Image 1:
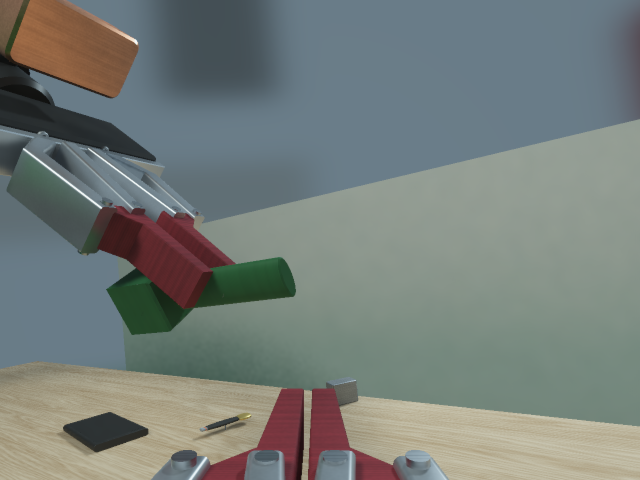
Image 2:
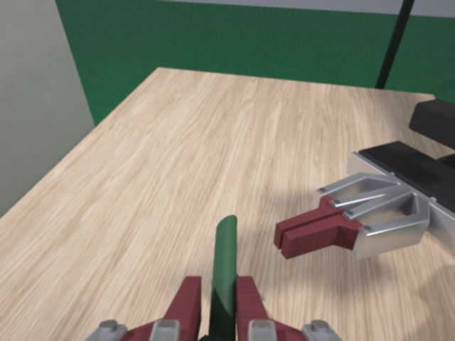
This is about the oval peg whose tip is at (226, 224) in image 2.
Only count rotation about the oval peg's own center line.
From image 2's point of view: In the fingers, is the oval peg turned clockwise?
Yes
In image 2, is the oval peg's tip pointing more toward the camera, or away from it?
Away
